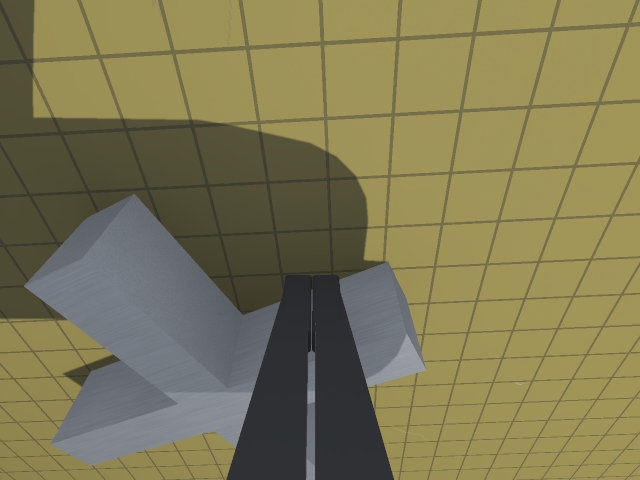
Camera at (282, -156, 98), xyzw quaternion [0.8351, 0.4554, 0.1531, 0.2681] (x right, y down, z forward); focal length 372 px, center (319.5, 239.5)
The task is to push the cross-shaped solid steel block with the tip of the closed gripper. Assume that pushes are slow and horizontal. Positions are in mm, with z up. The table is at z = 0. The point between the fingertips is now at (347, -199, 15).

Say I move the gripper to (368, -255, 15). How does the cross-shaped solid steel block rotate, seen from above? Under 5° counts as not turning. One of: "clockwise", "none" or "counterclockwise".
none
